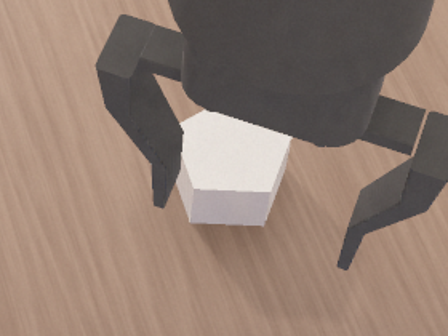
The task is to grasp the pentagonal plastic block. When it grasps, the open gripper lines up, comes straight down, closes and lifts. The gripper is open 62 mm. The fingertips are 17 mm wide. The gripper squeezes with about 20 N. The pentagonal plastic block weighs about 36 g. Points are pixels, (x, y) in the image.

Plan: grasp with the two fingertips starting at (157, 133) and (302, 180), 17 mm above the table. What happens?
It's held firmly, and lifts cleanly.
